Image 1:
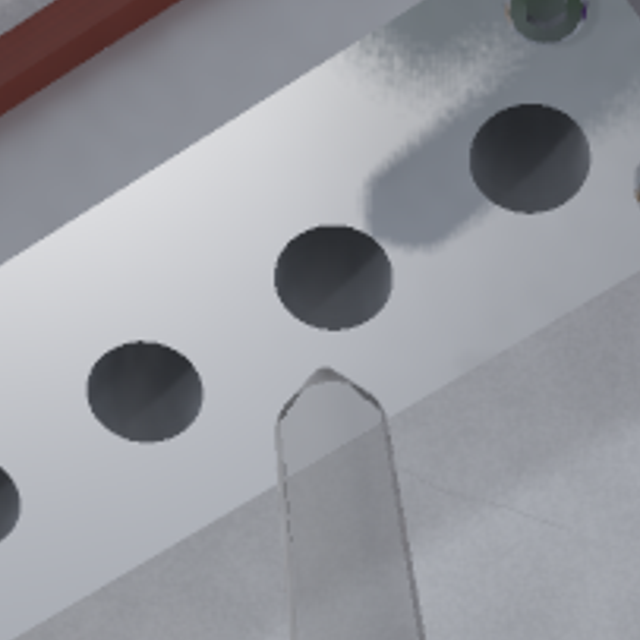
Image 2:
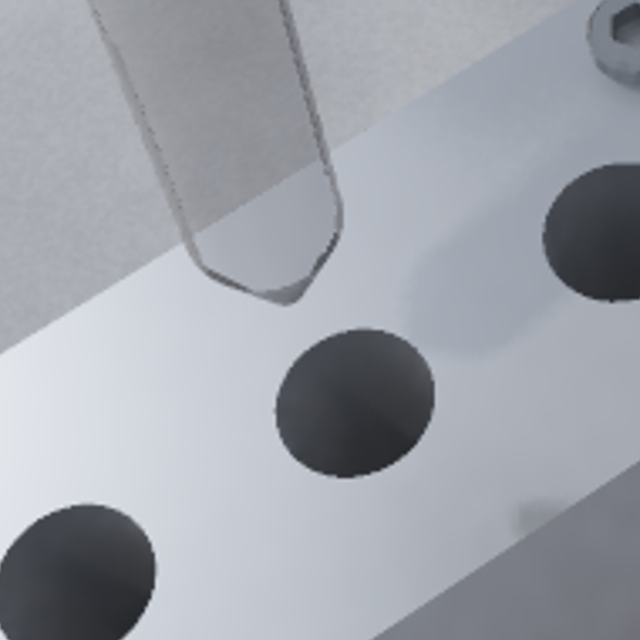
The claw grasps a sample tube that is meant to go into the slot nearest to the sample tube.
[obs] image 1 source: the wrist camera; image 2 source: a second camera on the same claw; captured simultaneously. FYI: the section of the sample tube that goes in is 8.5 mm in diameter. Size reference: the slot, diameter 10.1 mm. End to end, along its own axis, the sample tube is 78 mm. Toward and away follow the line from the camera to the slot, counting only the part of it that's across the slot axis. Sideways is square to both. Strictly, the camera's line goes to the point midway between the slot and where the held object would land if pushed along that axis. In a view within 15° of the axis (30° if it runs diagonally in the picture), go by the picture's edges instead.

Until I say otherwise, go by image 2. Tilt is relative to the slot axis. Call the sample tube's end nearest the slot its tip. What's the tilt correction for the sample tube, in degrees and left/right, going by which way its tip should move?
6° right
